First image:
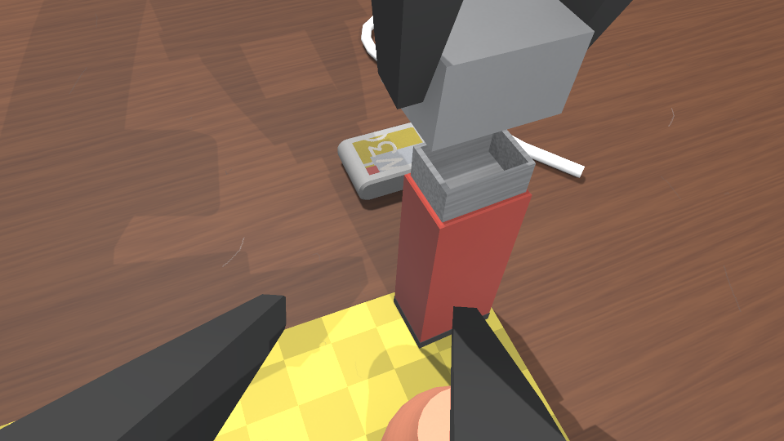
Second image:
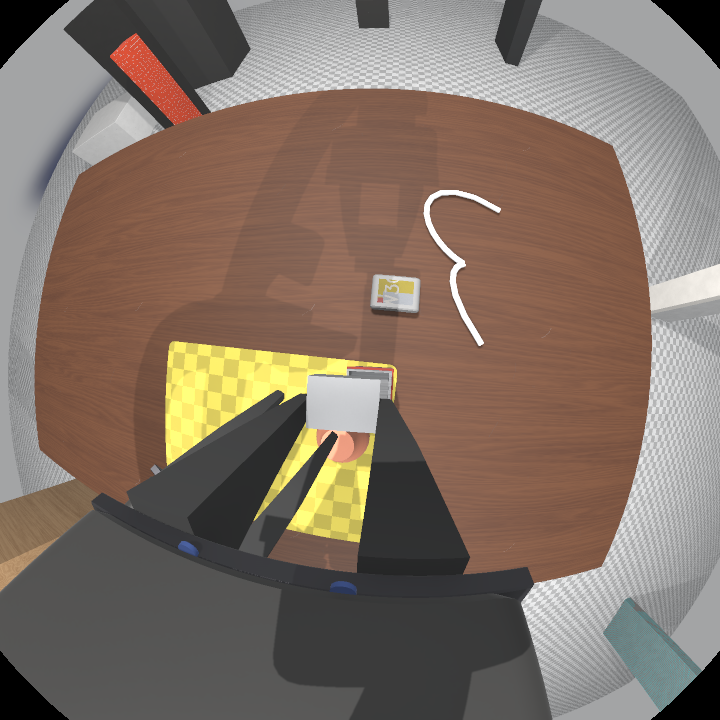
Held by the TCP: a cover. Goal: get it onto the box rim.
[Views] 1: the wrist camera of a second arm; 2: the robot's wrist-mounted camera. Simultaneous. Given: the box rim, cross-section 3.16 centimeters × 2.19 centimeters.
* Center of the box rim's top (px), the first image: (474, 154)
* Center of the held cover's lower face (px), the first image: (470, 97)
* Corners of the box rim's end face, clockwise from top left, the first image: (413, 146), (498, 119), (535, 163), (447, 194)
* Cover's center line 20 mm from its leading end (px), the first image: (486, 27)
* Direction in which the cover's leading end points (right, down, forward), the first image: [-0.08, 0.61, 0.79]
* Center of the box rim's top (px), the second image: (368, 385)
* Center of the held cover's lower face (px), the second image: (347, 398)
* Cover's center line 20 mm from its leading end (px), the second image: (343, 403)
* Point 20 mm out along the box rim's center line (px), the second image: (366, 388)
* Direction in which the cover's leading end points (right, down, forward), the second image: [0.06, 0.01, 1.00]
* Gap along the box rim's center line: 3.03 cm
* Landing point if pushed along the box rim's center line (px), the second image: (352, 393)
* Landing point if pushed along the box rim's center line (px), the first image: (455, 178)
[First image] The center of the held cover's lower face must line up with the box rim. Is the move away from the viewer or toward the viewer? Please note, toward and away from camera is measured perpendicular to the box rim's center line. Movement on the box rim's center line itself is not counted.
Away
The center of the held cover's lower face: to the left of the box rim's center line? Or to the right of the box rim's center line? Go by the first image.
Left
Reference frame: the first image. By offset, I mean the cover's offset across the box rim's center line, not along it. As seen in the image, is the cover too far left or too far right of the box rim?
Too far left
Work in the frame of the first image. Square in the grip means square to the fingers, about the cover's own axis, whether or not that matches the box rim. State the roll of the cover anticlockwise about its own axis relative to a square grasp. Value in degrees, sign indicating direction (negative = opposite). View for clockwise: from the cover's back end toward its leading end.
0
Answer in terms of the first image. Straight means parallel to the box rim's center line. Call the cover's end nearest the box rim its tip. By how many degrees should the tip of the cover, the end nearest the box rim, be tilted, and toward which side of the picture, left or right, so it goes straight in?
2° to the right
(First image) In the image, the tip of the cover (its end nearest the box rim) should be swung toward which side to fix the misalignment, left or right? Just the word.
right
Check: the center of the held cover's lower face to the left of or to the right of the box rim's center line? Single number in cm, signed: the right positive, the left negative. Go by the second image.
-1.07
